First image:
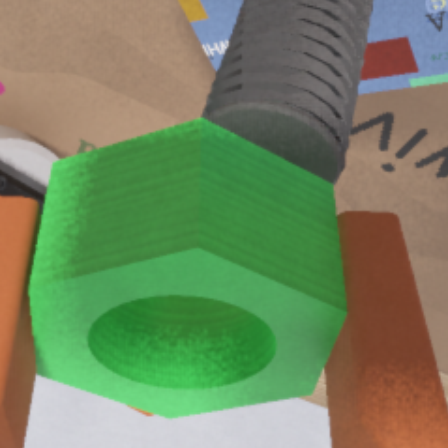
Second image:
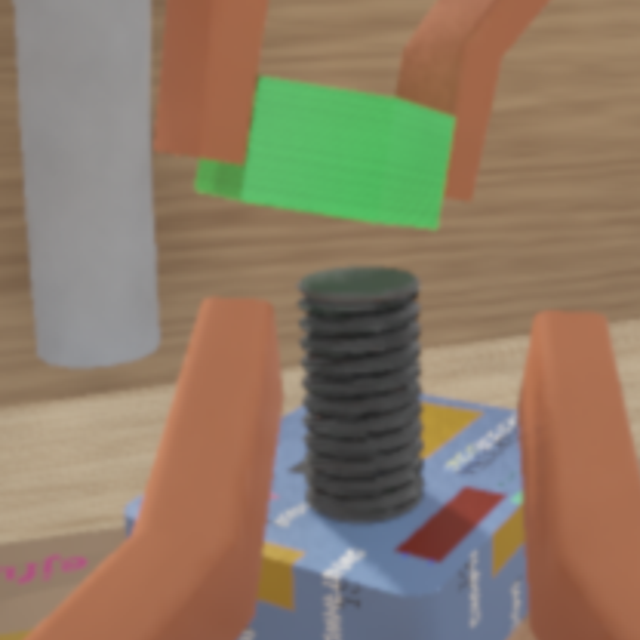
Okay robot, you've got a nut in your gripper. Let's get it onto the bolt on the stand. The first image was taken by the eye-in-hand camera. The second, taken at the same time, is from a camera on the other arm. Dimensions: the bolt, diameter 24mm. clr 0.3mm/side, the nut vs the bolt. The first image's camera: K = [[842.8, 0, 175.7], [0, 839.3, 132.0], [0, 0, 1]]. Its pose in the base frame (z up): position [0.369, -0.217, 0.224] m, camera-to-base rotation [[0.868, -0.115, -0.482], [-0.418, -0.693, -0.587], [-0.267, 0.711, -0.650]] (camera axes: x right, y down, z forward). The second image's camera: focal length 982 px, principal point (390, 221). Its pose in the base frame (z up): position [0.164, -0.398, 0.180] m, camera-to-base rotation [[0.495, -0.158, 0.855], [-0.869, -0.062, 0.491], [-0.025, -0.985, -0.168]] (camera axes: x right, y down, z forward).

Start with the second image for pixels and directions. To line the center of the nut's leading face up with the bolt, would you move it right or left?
Right
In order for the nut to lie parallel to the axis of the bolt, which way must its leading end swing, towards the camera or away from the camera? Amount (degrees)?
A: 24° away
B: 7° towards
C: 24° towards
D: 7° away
D
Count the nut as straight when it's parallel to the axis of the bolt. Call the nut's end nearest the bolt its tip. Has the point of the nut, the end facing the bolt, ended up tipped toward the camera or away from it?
Toward the camera
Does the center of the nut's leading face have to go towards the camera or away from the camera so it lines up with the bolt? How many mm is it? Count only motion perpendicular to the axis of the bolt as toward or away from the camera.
Away, 5.2 mm
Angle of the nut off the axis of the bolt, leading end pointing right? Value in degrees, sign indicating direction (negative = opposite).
-11
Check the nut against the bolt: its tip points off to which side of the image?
Left
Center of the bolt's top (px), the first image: (266, 159)
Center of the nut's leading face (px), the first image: (186, 220)
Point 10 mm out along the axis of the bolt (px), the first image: (253, 209)
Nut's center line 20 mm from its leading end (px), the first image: (181, 343)
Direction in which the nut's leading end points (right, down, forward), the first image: [0.04, -0.73, 0.68]
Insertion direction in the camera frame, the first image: [0.27, -0.71, 0.65]
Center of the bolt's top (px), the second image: (358, 278)
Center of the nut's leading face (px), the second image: (316, 210)
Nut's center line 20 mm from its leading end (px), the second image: (333, 100)
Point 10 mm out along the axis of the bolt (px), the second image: (356, 226)
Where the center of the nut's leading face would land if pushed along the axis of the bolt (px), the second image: (319, 286)
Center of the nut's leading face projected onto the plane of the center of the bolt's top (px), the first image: (209, 150)
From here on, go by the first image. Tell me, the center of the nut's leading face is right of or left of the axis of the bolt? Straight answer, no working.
Left
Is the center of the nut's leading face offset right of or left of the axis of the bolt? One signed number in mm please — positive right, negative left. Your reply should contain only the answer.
-8.8
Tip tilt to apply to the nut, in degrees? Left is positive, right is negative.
-13°
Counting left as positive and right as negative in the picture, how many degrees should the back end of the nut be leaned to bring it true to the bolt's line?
13°
